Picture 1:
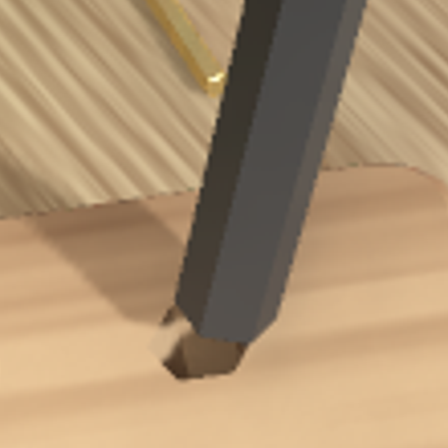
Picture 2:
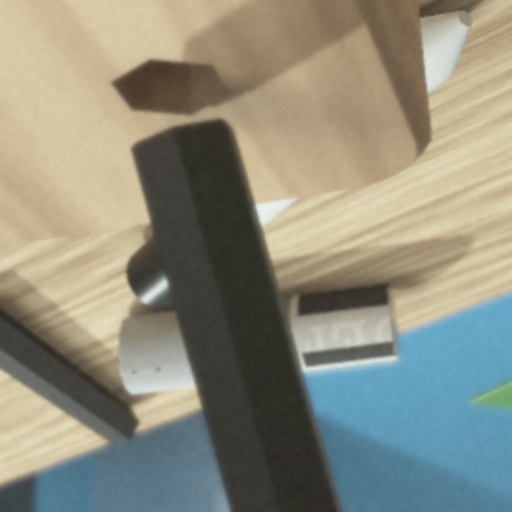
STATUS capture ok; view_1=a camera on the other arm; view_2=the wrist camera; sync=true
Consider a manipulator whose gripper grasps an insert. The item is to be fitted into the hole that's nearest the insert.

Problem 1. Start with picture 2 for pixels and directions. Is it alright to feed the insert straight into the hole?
Not yet. Tilt the insert's tail end 14° left and 16° toward the camera, pivoting on its leading end. Roll it 6° counterclockwise, as seen from its tail end. Move the insert 0.8 mm left and 2.2 mm toward the camera. Then push it straight in.
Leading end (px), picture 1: (224, 313)
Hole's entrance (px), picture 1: (202, 338)
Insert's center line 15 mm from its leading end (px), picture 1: (261, 173)
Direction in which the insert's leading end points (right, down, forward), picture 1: [-0.25, 0.66, 0.71]
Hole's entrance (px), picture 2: (171, 88)
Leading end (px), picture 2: (182, 134)
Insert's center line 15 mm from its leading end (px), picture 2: (233, 315)
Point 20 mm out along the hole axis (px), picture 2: (173, 326)
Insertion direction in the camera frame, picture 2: [-0.13, -0.87, 0.47]
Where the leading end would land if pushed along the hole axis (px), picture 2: (181, 102)
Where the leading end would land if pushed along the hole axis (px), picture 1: (229, 334)
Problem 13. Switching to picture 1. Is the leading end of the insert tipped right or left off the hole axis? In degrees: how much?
21° left
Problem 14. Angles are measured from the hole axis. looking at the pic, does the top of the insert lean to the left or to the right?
right
